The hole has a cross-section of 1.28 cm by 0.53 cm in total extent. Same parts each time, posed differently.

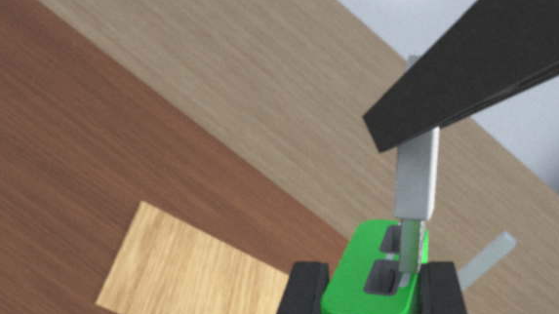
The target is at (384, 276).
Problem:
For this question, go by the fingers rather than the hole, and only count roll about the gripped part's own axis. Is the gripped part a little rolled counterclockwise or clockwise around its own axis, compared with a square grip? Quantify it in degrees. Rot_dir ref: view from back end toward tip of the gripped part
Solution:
counterclockwise, 33°

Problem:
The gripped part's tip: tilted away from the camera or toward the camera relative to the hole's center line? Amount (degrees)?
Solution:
toward, 14°

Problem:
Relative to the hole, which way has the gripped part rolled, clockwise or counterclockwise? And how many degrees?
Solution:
counterclockwise, 2°

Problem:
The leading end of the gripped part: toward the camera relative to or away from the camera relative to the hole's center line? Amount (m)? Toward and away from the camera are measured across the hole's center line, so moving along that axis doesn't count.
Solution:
away, 0.003 m
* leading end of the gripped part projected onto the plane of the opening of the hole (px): (410, 271)
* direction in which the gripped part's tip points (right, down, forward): [-0.05, 0.97, 0.23]

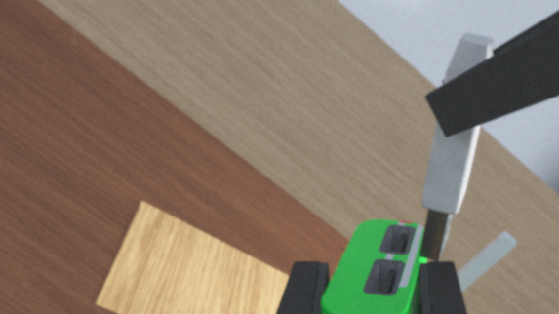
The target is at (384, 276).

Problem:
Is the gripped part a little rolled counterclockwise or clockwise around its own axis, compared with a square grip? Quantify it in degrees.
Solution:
0°

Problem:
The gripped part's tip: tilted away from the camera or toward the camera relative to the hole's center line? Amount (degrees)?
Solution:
toward, 1°

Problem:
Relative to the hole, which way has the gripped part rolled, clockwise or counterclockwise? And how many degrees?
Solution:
clockwise, 4°

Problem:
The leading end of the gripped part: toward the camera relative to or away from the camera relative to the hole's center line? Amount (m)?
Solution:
away, 0.003 m
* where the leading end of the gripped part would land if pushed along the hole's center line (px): (432, 271)
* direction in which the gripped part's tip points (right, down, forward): [-0.15, 0.88, 0.46]

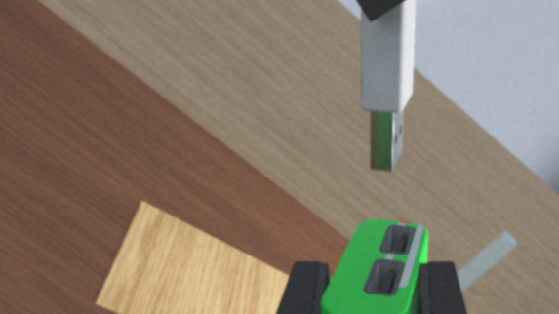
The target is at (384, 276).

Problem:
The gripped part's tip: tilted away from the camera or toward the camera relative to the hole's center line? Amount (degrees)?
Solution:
0°

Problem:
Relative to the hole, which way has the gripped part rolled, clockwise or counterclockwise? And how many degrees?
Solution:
0°

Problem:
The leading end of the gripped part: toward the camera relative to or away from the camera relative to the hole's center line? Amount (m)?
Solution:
0.000 m
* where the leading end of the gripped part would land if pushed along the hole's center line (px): (384, 276)
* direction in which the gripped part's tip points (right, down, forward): [-0.02, 0.88, 0.47]

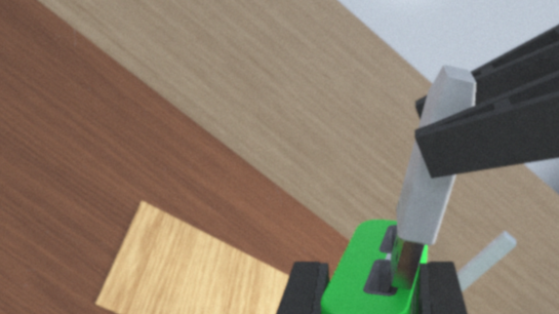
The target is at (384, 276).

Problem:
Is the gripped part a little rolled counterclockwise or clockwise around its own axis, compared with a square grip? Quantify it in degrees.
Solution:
counterclockwise, 3°

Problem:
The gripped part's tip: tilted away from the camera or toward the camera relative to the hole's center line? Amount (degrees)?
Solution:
0°

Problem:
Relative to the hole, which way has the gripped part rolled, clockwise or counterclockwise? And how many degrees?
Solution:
counterclockwise, 11°

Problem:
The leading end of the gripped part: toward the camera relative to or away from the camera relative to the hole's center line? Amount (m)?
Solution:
toward, 0.001 m
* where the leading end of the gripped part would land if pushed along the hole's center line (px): (400, 279)
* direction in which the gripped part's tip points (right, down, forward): [-0.24, 0.86, 0.46]

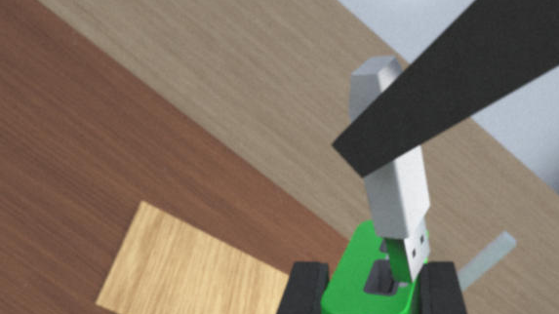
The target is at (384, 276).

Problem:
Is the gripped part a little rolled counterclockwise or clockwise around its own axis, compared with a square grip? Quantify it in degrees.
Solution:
0°

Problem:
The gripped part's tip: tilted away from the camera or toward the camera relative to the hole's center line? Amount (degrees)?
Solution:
away, 4°

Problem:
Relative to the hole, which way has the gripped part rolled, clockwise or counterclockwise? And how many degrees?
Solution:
clockwise, 12°

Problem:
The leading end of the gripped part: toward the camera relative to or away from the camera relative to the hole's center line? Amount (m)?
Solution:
0.000 m
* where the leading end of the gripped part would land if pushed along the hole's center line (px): (411, 278)
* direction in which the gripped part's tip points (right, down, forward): [0.17, 0.84, 0.52]

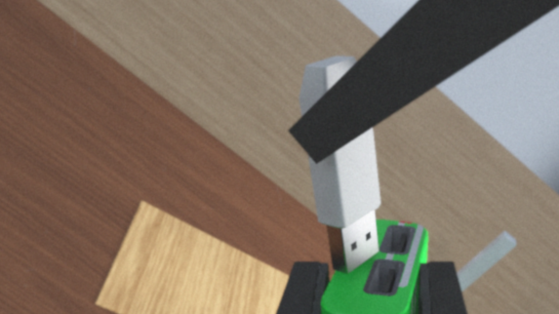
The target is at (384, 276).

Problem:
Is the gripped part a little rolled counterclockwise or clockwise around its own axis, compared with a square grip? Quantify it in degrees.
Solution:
clockwise, 21°

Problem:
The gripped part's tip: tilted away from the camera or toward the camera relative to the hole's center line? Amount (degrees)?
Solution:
toward, 2°

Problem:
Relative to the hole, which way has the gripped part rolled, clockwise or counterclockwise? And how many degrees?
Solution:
clockwise, 25°

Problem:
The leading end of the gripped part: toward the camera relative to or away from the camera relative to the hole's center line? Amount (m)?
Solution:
away, 0.006 m
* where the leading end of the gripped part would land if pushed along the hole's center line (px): (356, 262)
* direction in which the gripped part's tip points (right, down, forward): [0.08, 0.89, 0.44]

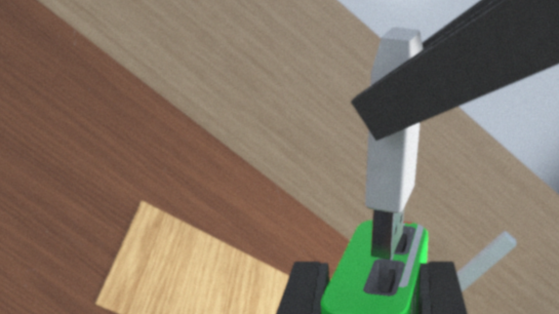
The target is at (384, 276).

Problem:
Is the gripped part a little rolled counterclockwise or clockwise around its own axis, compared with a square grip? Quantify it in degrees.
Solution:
0°

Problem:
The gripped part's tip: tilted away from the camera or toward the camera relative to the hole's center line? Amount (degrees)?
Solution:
away, 2°

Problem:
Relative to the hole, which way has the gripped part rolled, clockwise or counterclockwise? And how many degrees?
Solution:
clockwise, 3°

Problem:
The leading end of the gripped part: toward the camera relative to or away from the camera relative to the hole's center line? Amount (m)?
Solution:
away, 0.002 m
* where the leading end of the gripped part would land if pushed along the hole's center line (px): (386, 272)
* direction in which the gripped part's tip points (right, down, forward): [-0.06, 0.86, 0.50]

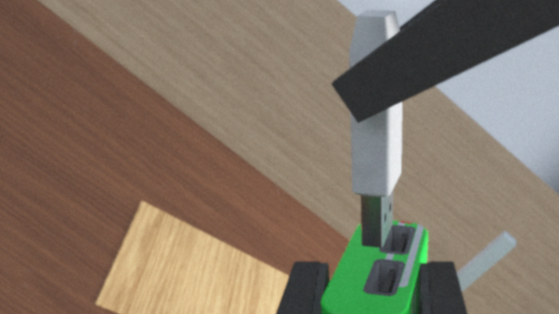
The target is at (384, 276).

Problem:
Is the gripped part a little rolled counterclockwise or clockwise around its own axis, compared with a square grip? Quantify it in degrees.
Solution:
0°

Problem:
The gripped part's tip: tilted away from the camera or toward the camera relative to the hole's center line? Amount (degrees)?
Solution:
toward, 2°

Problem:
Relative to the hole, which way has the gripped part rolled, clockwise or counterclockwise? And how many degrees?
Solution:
clockwise, 1°

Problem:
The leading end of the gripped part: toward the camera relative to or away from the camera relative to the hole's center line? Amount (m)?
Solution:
0.000 m
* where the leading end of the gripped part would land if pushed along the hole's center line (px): (377, 275)
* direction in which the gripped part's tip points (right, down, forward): [-0.01, 0.90, 0.44]
